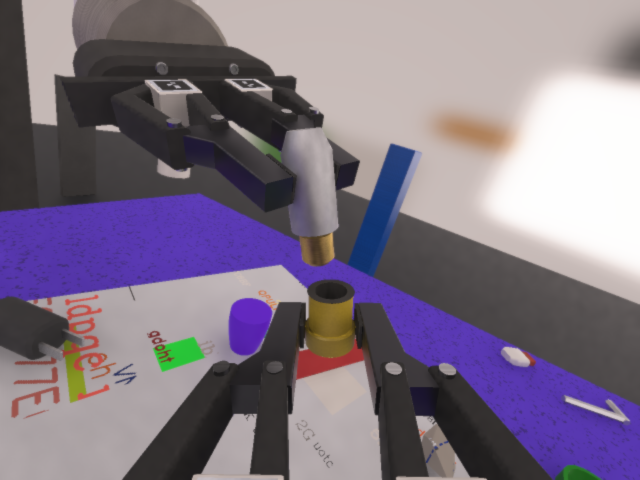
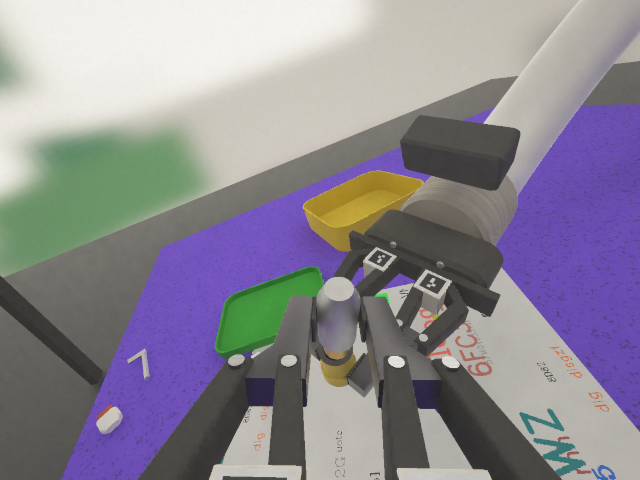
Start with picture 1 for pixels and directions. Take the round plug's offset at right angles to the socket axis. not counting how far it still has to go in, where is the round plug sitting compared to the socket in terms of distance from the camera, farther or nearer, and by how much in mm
farther, 3 mm

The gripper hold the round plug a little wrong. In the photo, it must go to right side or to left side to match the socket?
Right side

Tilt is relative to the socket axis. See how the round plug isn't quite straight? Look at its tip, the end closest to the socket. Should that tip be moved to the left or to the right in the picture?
Left

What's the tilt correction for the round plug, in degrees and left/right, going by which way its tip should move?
6° left

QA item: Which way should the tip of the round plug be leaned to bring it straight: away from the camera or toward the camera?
The tip should be leaned 3° toward the camera.

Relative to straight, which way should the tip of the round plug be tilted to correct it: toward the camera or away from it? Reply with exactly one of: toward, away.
toward

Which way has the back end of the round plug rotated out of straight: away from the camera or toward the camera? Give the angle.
Toward the camera, 3°
